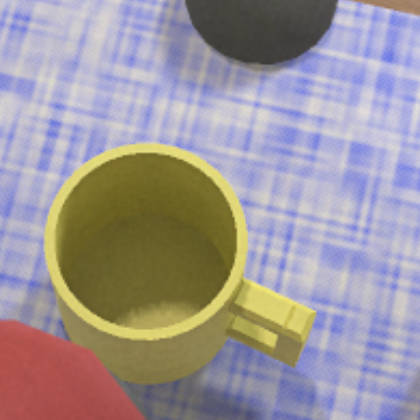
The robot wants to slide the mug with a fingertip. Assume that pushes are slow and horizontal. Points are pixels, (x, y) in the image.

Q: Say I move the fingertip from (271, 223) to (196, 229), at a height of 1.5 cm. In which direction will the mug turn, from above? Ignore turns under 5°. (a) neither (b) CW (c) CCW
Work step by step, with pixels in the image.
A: In the image, it goes mostly left.
The center of mass is at (163, 279). Projected to the push's height, it's at (164, 291).
The push's line passes above the center of mass.
Pushing left, above the center of mass, turns it counterclockwise.
Answer: c
